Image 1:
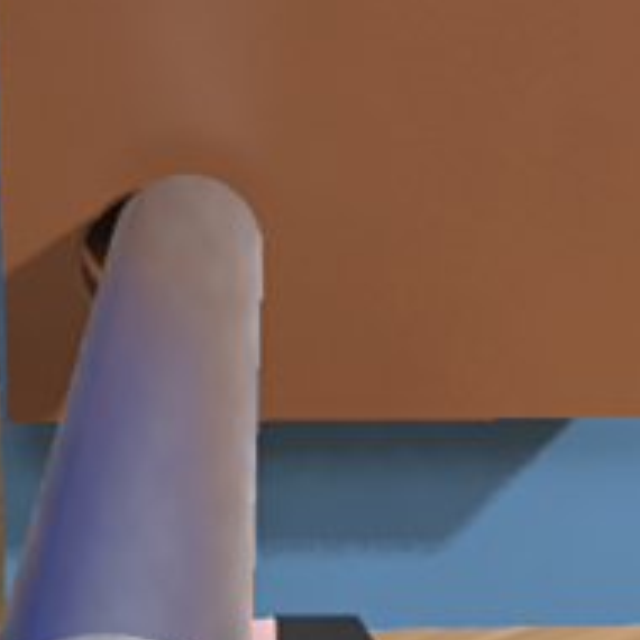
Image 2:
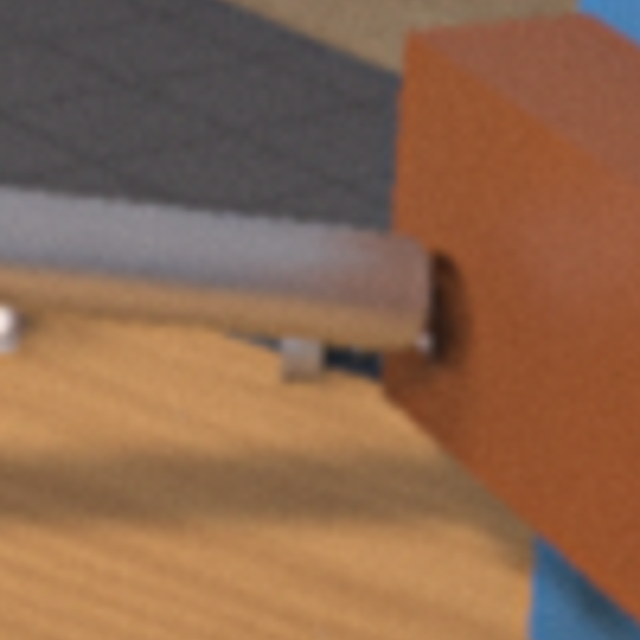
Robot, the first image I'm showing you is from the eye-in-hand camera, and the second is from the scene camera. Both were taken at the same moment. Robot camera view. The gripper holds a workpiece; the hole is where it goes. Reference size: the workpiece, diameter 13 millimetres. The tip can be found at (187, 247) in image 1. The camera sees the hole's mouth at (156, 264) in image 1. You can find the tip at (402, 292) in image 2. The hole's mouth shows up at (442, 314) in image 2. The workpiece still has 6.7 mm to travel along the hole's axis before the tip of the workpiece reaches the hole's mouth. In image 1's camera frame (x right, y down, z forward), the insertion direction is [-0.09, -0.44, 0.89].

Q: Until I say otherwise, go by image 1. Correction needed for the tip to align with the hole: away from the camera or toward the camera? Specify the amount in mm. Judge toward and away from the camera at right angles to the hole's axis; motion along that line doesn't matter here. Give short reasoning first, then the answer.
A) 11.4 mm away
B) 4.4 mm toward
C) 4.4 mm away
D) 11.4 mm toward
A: Image 1: tip at (187, 247), hole at (156, 264)
Image 2: tip at (402, 292), hole at (442, 314)
Let g be the gap along the axis, d the offset away from image 1's camera, and s the offset to the right in image 1
s ≈ 2.8 mm
In image 1 it looks -1.5 mm out along the axis: 0.39 g + 0.92 d - 0.01 s = -1.5
In image 2 it looks 4.1 mm out along the axis: 0.9 g + 0.18 d - 0.4 s = 4.1
Solving: g = 6.7 mm, d = -4.4 mm
=> C

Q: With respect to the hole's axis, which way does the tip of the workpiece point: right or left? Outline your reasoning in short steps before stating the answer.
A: Tip at (187, 247)
50 mm back along its center line: (165, 386)
If it were straight, that would be at (194, 518)
The difference has a component of 26.9 px left
At about 14.12 px/mm, that's 26.9 / 14.12 = 1.9 mm
Its tail end leans asin(1.9 / 50) = 2° that way, so its tip points right
=> right

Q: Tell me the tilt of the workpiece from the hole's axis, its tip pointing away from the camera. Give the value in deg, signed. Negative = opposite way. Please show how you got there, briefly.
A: Tip at (187, 247)
50 mm back along its center line: (165, 386)
If it were straight, that would be at (194, 518)
The difference has a component of 125.6 px toward the camera
At about 12.53 px/mm, that's 125.6 / 12.53 = 10.0 mm
Its tail end leans asin(10.0 / 50) = 12° that way, so its tip points away from the camera
=> 12
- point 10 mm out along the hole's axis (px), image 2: (362, 324)
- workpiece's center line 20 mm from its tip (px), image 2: (241, 275)
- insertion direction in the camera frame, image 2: [0.94, -0.09, 0.32]
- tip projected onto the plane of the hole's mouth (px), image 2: (456, 286)
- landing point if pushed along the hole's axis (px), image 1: (186, 218)
